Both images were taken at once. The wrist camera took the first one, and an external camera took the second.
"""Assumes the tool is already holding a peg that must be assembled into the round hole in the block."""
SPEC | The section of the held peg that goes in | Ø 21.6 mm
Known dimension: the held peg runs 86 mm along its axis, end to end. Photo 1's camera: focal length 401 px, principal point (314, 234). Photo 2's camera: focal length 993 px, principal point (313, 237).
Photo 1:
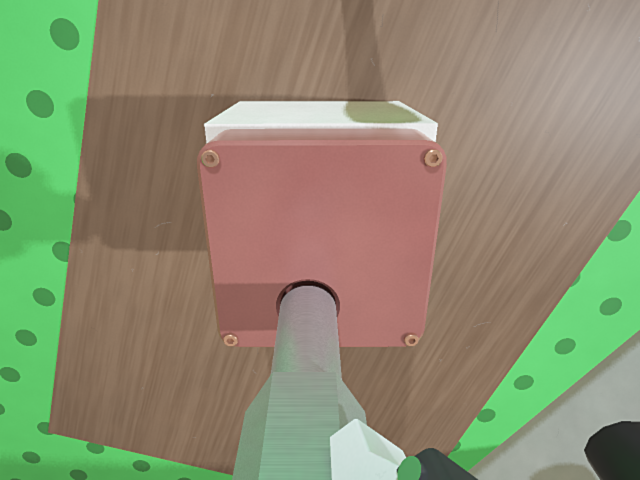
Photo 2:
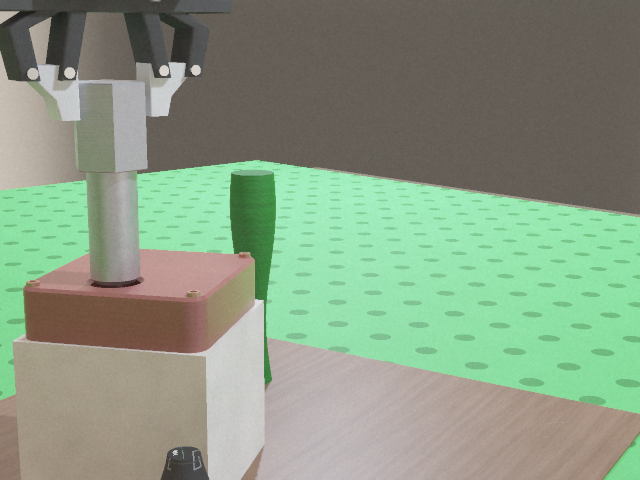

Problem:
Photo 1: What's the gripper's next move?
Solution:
It's lined up and straight, so slide it straight in.
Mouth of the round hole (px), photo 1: (308, 306)
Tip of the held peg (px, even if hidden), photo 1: (308, 306)
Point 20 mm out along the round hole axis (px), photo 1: (307, 340)
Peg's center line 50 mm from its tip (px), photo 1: (305, 411)
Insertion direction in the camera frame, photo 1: [0.00, -0.41, 0.91]
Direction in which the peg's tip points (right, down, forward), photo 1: [0.00, -0.41, 0.91]
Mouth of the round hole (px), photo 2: (115, 280)
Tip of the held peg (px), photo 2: (115, 280)
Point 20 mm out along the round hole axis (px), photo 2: (113, 236)
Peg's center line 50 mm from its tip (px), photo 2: (111, 167)
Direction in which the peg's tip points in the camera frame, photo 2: [0.00, 0.98, 0.21]
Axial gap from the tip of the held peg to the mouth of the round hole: 0 mm
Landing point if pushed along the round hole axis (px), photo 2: (115, 280)
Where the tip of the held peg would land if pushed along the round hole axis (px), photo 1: (308, 306)
